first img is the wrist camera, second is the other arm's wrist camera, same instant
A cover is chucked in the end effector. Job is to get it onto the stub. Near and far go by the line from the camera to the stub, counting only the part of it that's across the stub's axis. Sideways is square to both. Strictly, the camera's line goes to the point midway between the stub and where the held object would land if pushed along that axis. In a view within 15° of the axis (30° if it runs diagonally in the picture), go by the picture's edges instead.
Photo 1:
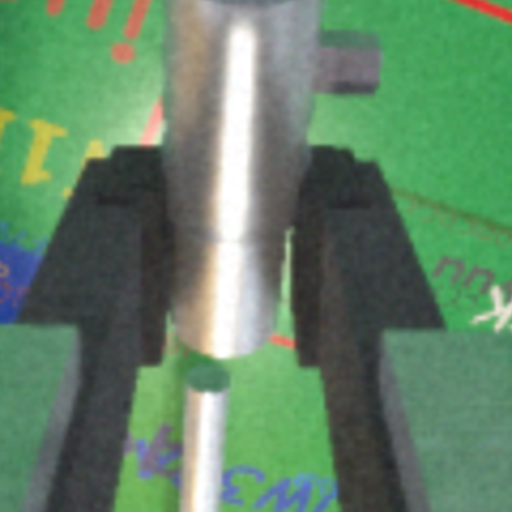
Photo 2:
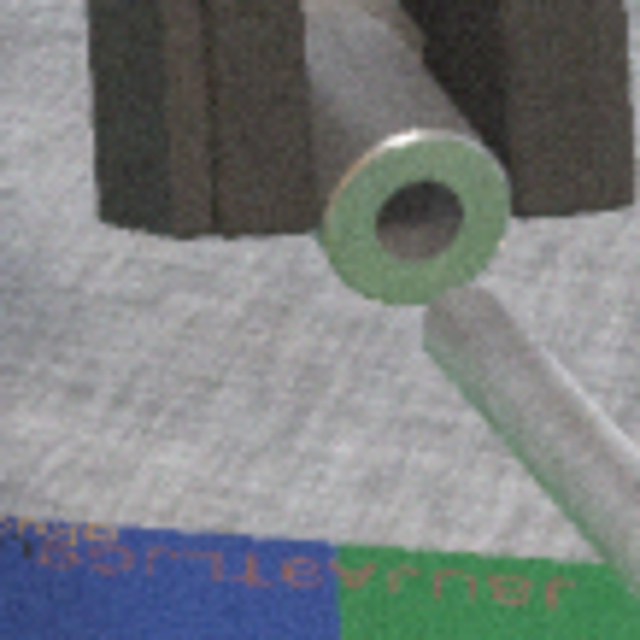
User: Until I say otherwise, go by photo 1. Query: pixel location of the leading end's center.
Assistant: [224, 317]
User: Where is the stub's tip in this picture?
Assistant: [208, 379]
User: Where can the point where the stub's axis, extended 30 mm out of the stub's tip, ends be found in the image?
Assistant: [220, 181]
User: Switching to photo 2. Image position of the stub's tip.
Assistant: [463, 327]
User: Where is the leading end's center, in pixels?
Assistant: [419, 221]
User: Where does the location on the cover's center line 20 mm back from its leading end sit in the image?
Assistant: [321, 85]
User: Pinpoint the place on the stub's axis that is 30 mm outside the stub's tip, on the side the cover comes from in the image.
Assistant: [310, 153]
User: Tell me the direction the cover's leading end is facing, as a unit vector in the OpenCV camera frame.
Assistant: [0.20, 0.34, -0.92]
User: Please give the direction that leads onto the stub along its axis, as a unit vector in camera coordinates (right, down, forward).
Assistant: [0.20, 0.24, -0.95]
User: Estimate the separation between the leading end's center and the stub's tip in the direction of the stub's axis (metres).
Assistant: 0.0121 m
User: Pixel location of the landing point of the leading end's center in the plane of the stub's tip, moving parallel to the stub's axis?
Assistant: [486, 294]
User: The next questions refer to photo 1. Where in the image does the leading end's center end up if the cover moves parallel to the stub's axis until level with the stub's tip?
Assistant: [218, 391]
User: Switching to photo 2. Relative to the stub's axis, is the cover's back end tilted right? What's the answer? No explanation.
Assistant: Yes
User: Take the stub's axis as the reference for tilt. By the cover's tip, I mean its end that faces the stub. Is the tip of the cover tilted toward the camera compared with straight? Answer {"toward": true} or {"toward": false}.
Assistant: {"toward": false}
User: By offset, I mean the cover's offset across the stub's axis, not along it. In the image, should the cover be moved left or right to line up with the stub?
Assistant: Left
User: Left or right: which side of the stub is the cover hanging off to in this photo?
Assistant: right
